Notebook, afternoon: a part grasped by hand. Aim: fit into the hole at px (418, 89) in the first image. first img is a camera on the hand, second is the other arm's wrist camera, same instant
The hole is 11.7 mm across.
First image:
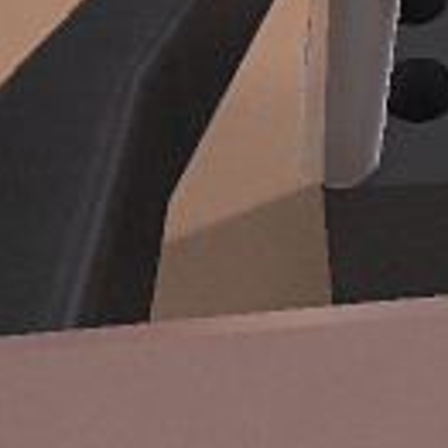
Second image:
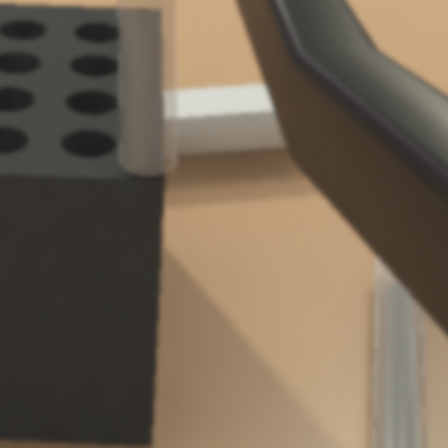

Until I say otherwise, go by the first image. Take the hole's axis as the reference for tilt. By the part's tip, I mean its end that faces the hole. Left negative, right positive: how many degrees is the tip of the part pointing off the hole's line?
-7°

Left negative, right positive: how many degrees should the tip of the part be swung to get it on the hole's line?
7°

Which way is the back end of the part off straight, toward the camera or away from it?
Away from the camera, by 3°.

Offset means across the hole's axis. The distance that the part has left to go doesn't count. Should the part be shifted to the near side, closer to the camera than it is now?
No

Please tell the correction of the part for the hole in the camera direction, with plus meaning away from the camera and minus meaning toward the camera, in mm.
+11.9 mm

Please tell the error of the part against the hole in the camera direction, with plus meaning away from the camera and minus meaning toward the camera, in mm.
-11.9 mm

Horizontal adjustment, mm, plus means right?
11.5 mm
